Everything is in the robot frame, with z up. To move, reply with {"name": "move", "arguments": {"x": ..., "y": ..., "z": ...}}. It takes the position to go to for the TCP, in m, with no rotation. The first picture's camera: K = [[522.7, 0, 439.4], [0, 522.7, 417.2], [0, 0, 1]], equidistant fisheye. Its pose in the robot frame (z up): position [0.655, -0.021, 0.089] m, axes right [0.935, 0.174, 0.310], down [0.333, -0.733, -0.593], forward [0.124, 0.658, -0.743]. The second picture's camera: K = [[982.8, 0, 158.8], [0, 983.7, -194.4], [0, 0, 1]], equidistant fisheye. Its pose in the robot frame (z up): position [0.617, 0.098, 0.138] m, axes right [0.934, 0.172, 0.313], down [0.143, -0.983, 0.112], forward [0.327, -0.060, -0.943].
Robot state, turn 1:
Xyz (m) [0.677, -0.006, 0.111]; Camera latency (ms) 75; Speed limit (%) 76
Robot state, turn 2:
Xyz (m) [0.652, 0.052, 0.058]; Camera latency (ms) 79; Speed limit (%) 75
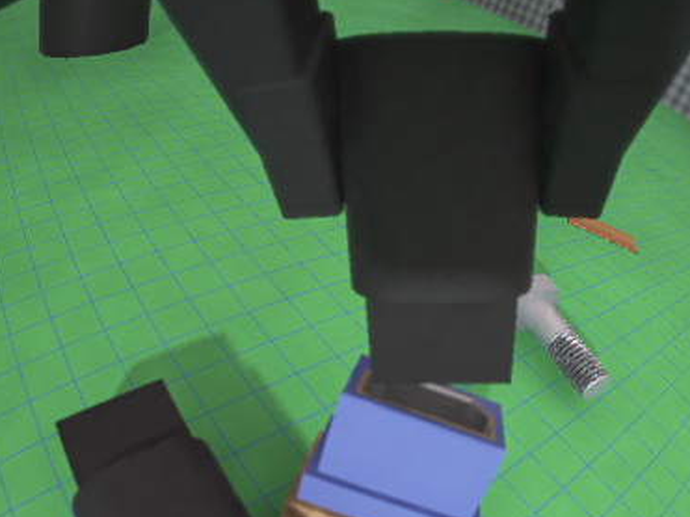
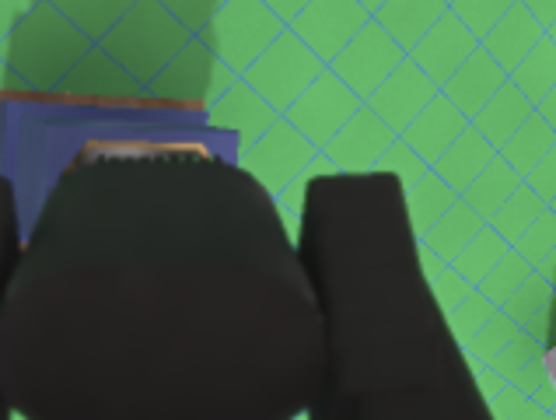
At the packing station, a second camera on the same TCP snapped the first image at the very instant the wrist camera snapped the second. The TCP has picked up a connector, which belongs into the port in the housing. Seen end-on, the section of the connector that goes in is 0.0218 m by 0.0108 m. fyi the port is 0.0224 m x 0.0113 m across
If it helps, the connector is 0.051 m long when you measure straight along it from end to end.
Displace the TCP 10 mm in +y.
{"name": "move", "arguments": {"x": 0.652, "y": 0.062, "z": 0.058}}
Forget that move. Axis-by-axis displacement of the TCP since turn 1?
[-0.025, 0.058, -0.053]
